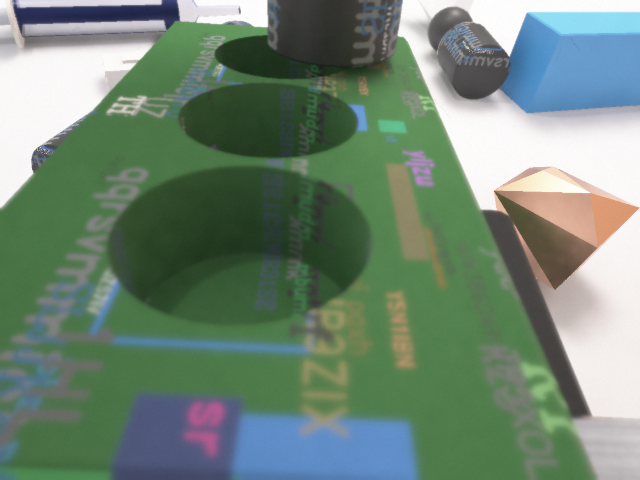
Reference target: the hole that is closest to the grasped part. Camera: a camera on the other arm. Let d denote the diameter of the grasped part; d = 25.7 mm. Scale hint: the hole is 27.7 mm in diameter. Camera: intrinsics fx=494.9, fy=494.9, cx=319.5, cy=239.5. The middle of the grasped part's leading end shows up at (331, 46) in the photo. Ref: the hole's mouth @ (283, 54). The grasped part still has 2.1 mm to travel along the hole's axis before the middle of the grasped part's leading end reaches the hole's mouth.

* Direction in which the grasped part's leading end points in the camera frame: [-0.06, 0.79, 0.61]
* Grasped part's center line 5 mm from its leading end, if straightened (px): (333, 20)
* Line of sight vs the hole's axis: 72.6°
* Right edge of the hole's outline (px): (351, 58)
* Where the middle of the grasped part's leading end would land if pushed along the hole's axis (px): (330, 57)
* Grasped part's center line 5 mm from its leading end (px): (333, 20)
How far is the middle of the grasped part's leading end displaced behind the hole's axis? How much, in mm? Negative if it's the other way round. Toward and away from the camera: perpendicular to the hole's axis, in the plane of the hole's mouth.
0.2
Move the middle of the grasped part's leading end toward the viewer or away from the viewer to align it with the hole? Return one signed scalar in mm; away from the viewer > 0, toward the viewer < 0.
-0.2
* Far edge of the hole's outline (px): (286, 35)
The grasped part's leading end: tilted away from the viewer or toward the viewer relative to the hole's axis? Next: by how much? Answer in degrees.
0.0°
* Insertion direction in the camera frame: [-0.06, 0.79, 0.61]
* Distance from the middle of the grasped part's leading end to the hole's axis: 9.6 mm
